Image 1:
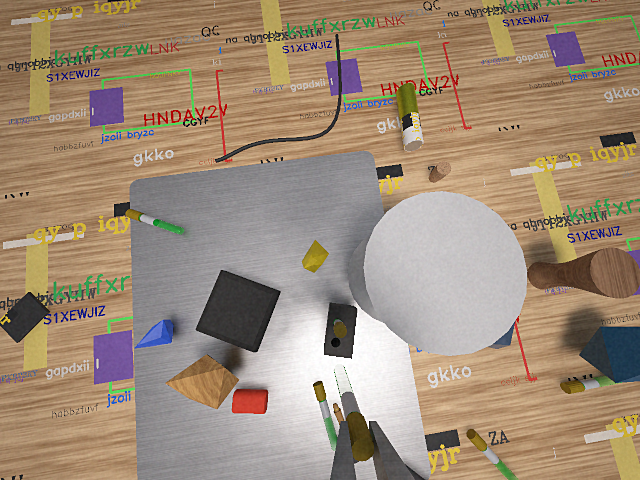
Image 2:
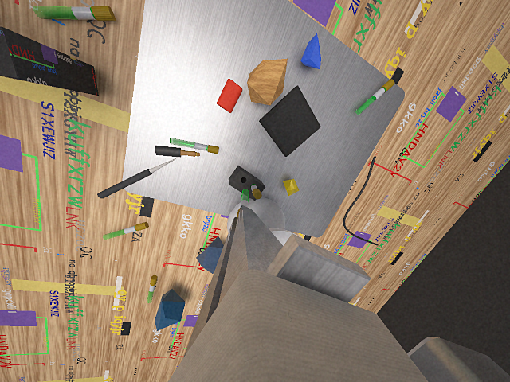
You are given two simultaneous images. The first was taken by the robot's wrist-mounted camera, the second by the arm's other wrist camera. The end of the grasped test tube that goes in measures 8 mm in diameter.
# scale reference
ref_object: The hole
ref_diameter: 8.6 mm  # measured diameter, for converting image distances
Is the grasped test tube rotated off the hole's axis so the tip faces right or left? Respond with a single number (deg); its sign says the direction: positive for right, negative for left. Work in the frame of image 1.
-4

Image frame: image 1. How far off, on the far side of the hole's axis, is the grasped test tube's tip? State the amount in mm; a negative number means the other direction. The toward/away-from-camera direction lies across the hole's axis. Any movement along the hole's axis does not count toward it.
4.5

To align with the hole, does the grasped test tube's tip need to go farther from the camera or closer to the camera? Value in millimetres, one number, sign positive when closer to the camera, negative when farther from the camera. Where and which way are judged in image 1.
4.5

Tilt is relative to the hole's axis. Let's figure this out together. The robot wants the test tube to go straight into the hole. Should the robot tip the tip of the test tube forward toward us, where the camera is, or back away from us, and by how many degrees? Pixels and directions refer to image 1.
Back away from us, 10 degrees.

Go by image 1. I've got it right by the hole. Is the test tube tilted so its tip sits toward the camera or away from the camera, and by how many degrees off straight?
Tip toward the camera, 10°
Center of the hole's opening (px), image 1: (335, 342)
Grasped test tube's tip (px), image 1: (339, 369)
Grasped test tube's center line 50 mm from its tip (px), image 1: (356, 428)
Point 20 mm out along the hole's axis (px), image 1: (336, 349)
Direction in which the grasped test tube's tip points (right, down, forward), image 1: [-0.11, -0.03, 0.99]
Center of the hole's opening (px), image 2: (243, 180)
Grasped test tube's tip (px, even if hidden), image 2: (245, 192)
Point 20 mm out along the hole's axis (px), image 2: (245, 184)
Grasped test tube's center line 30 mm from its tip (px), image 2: (244, 203)
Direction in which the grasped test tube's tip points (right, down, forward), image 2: [-0.04, -0.43, 0.90]
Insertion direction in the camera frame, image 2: [-0.22, -0.42, 0.88]
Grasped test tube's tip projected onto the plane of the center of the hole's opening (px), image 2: (240, 178)
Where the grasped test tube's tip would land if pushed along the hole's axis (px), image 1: (335, 347)
